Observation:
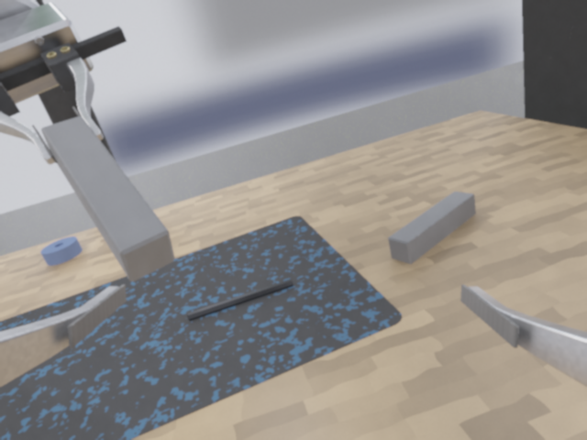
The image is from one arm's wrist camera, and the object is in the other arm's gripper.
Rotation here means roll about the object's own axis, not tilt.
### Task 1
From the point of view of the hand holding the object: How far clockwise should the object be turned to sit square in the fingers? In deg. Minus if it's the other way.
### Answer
9

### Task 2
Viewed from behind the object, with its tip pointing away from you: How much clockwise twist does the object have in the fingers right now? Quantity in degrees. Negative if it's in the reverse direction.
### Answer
-9

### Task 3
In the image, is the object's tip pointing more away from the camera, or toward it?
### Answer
Toward

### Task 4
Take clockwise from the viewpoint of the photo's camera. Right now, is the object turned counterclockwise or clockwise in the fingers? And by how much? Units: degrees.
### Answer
9° clockwise
